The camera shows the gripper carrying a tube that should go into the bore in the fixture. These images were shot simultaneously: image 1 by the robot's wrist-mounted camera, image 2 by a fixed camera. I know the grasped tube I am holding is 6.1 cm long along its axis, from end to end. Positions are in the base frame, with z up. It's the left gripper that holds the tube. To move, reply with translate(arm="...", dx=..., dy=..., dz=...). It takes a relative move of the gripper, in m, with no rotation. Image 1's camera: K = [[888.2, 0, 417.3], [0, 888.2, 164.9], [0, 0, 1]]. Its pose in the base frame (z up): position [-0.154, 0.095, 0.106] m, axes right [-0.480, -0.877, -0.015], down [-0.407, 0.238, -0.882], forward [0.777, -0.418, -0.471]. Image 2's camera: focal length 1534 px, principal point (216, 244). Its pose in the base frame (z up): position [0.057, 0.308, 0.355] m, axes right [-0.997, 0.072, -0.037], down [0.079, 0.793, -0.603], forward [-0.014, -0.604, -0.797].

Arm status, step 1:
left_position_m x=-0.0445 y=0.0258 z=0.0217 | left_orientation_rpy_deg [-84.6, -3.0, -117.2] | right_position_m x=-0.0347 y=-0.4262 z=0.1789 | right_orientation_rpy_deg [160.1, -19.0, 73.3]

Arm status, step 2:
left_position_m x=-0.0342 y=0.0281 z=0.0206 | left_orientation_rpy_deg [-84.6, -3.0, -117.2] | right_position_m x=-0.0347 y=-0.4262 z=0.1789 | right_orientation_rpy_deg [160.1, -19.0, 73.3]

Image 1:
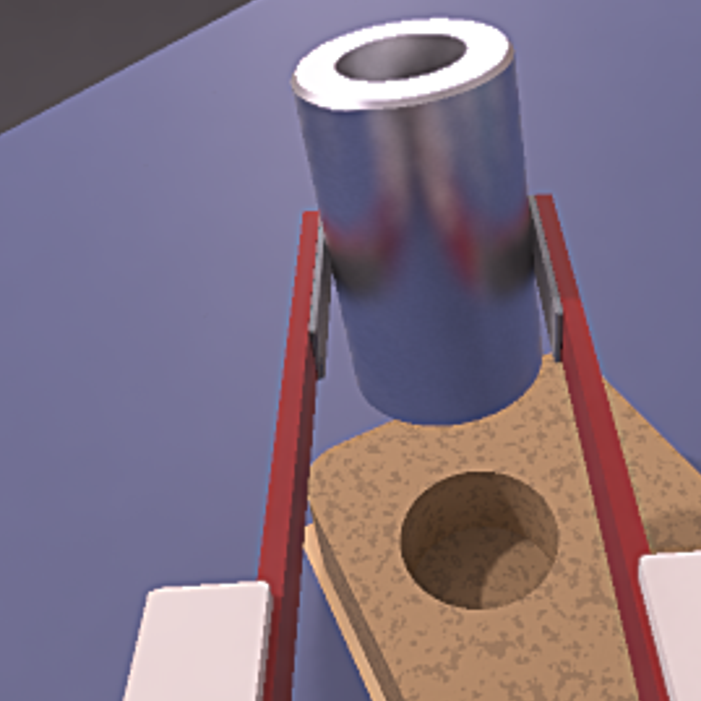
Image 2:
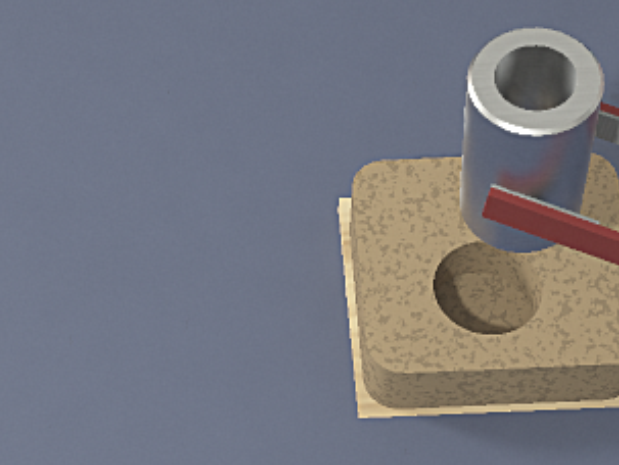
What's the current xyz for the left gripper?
x=-0.0342 y=0.0281 z=0.0206

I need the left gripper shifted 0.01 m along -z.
translate(arm="left", dx=0.0000, dy=0.0000, dz=-0.0100)
